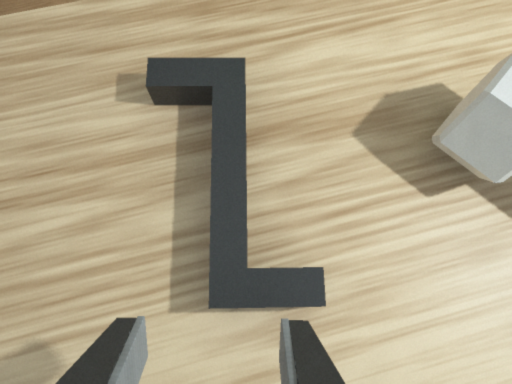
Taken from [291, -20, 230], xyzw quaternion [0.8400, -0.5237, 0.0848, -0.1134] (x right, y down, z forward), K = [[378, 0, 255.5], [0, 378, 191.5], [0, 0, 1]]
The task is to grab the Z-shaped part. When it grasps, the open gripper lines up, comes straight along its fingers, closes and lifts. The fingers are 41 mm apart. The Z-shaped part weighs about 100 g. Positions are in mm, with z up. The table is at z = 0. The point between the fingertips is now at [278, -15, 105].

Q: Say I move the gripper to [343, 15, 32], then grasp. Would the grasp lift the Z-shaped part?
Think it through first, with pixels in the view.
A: Open fingertips: [194, 184] and [269, 186]
Their height above the table: 32 mm
Way in: clear.
Between the pads: nothing. They close 4 mm short of it.
Answer: No.

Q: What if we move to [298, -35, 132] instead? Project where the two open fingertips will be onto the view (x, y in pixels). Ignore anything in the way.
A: [230, 301] and [394, 304]

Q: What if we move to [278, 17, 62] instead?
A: [106, 292] and [202, 293]
